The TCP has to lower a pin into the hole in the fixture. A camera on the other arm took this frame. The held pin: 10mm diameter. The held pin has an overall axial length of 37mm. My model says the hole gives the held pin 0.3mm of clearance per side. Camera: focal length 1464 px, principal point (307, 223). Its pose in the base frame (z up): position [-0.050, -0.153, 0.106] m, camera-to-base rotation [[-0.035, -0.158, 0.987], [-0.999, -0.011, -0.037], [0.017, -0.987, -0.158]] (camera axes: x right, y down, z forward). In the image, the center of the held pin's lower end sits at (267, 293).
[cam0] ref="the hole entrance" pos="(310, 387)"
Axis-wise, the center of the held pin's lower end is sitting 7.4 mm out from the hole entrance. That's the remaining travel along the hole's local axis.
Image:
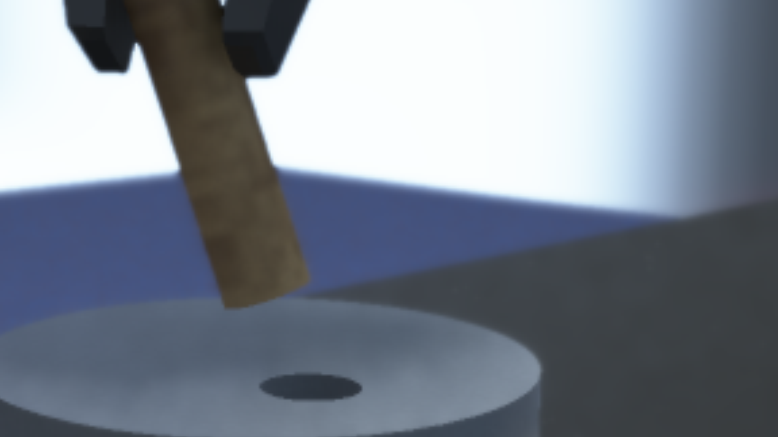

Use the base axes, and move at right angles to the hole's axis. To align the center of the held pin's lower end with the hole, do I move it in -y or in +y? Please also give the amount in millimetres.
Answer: -y, 4 mm
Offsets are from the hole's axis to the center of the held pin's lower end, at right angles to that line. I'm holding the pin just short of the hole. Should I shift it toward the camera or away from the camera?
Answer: I should shift it toward the camera.
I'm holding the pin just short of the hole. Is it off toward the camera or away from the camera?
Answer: It's off away from the camera.
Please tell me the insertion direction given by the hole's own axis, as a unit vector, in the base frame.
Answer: [0.00, 0.00, -1.00]
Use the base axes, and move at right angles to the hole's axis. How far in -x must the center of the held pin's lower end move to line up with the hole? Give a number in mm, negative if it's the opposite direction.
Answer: +11
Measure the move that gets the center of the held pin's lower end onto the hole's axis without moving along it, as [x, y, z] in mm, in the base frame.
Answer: [-11.3, -4.4, 0.0]
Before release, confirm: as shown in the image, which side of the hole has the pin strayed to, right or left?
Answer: Left
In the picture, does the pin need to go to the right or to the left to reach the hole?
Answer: It needs to go to the right.
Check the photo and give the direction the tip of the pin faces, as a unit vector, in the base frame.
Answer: [-0.04, -0.32, -0.95]
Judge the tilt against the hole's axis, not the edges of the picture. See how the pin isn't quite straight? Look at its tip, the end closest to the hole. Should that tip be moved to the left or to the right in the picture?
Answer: Left
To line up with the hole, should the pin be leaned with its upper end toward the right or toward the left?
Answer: Its upper end should be leaned toward the right.
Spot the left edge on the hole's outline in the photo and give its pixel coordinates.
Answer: (259, 386)
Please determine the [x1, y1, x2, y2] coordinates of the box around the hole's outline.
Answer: [259, 373, 362, 401]
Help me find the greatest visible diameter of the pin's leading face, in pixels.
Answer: 91 px
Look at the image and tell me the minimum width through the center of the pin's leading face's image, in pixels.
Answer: 15 px
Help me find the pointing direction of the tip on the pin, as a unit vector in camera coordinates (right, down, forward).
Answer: [0.30, 0.95, 0.12]
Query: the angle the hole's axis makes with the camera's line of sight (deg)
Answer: 75°
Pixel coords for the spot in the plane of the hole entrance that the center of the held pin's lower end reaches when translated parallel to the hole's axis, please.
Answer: (267, 359)
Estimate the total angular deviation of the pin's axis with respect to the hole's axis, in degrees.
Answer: 19°
